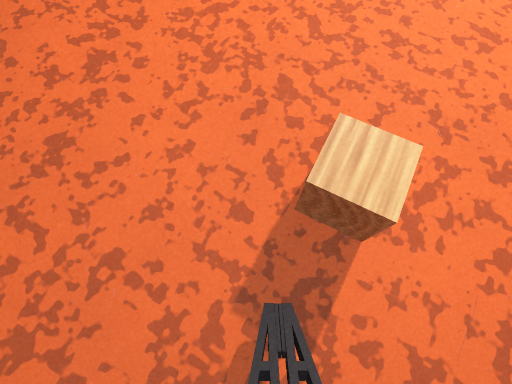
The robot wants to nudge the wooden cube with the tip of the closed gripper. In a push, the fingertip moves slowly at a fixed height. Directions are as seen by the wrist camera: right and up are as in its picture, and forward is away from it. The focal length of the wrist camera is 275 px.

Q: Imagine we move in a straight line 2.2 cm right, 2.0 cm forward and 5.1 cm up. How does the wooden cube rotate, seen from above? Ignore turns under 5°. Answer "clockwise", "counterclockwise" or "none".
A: clockwise
